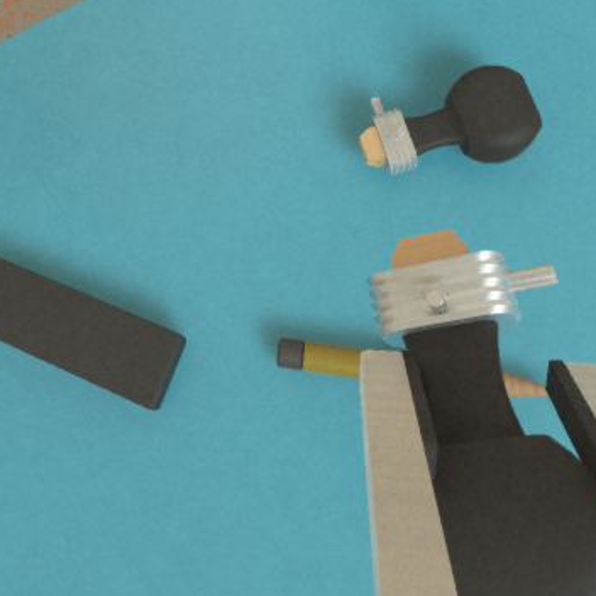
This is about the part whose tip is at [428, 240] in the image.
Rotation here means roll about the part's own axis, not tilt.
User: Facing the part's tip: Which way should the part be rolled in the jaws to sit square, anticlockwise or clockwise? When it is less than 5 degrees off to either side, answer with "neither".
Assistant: Anticlockwise
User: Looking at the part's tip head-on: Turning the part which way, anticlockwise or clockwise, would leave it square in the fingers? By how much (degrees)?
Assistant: 20 degrees anticlockwise
